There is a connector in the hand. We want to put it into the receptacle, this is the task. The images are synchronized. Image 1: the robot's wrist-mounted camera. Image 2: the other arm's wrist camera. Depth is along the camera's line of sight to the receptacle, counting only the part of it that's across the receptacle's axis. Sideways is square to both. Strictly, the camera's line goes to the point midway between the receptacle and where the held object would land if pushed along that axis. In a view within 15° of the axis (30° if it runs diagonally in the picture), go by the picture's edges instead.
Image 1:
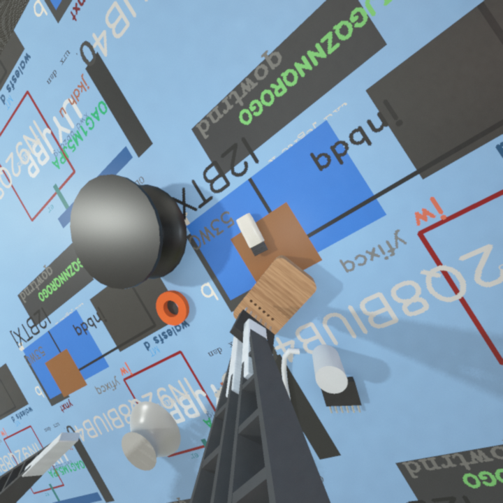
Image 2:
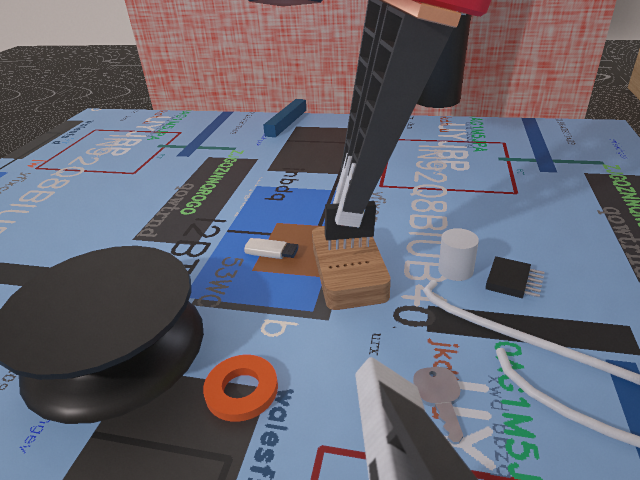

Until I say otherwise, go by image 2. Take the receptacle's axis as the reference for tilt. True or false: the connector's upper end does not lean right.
false

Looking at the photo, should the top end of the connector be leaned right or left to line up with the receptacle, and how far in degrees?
Left, 3°
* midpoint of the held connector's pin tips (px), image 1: [258, 317]
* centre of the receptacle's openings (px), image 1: [261, 310]
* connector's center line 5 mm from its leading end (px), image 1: [257, 321]
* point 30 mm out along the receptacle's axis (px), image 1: [254, 327]
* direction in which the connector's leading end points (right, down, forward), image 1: [0.21, -0.17, 0.96]
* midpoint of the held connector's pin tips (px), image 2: [348, 247]
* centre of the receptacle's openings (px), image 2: [349, 264]
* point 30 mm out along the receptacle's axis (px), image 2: [348, 227]
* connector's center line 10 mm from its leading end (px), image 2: [349, 235]
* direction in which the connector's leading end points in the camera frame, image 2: [0.00, 0.81, 0.58]
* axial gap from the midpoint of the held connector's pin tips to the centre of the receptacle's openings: 14.1 mm
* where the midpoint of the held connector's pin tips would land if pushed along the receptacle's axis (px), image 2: [349, 264]
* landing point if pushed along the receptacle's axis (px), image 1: [261, 310]
